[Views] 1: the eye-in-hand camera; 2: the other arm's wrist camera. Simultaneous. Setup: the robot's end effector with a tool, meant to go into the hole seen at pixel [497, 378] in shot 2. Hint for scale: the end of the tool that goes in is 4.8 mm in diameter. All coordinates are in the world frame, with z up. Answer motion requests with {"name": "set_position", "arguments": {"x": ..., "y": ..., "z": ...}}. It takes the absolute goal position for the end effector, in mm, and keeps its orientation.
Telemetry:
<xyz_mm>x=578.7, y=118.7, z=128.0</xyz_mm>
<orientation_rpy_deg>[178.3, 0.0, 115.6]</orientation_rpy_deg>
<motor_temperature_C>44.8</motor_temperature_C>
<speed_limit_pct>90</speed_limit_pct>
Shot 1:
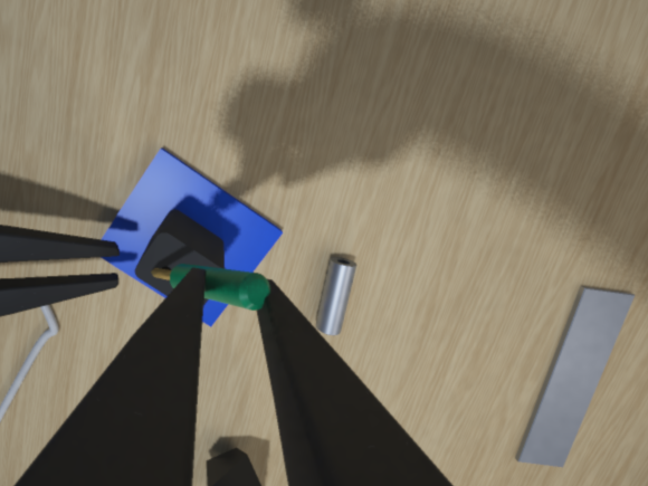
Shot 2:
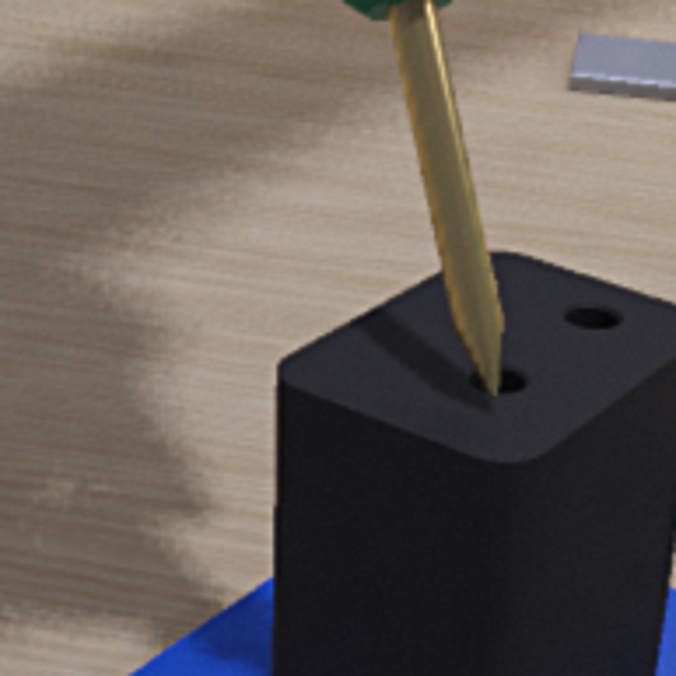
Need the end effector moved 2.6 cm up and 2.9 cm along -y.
{"name": "set_position", "arguments": {"x": 578.7, "y": 89.7, "z": 154.0}}
